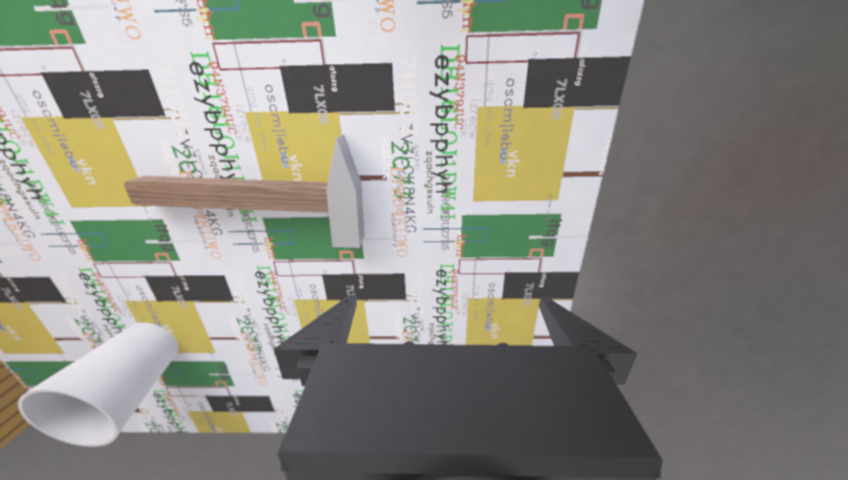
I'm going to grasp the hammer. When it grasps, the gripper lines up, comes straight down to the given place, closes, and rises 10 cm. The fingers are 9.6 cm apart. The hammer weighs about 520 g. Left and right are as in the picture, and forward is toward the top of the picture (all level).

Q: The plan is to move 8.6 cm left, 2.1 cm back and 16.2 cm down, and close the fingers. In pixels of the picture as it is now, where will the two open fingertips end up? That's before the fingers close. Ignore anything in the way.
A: (308, 217) and (402, 217)

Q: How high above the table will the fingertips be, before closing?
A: 0.7 cm

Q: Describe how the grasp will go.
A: It's held firmly, and lifts cleanly.

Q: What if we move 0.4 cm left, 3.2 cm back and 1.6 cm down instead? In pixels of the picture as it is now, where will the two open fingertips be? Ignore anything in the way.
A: (361, 324) and (516, 326)

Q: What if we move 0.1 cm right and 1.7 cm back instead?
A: (361, 324) and (536, 327)

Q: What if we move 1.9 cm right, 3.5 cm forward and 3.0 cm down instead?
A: (394, 217) and (566, 218)

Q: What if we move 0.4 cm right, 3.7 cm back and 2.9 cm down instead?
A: (377, 317) and (523, 319)

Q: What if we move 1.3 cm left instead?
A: (331, 299) and (514, 301)

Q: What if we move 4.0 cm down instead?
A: (369, 260) and (519, 262)

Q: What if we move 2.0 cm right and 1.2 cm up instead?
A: (391, 314) and (587, 316)

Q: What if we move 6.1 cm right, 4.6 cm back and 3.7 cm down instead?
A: (461, 320) and (599, 321)
